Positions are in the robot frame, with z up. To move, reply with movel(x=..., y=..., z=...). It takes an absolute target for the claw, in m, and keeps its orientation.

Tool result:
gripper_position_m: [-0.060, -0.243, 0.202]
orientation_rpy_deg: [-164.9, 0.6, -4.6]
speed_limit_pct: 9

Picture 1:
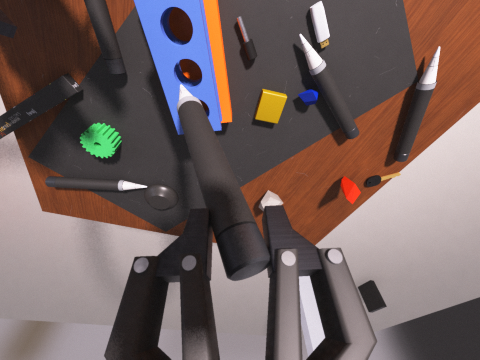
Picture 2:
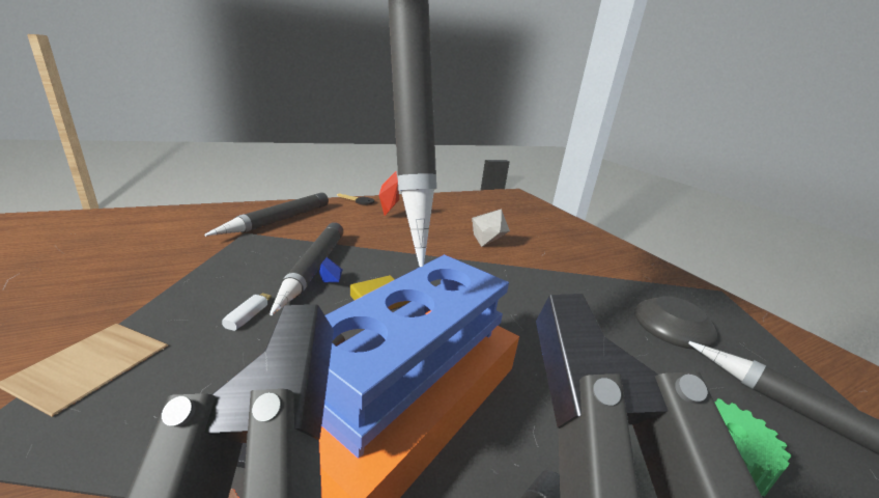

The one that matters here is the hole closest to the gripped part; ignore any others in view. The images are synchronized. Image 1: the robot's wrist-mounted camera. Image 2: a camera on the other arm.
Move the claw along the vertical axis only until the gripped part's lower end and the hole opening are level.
movel(x=-0.060, y=-0.243, z=0.182)
